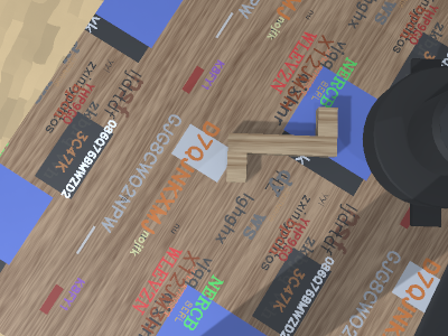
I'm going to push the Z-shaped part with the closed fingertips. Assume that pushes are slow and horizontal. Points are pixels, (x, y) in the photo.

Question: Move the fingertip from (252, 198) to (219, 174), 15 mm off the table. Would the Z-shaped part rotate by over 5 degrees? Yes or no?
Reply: Yes
